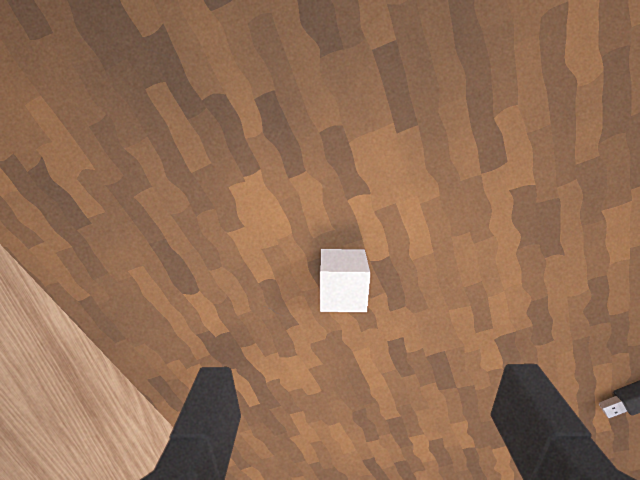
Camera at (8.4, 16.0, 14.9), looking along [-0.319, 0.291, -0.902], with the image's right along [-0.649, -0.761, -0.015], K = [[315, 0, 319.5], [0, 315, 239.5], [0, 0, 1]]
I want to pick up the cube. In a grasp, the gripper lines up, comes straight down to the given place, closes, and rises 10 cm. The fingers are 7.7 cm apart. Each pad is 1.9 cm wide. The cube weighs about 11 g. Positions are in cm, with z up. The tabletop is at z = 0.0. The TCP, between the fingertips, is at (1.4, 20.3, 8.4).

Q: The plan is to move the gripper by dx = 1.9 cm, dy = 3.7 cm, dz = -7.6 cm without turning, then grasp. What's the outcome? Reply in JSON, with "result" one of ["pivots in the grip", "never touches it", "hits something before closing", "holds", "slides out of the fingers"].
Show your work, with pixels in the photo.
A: Open fingertips: (200, 280) and (344, 277)
Their height above the table: 0.8 cm
Way in: a finger hits the cube at (363, 311).
Answer: {"result": "hits something before closing"}
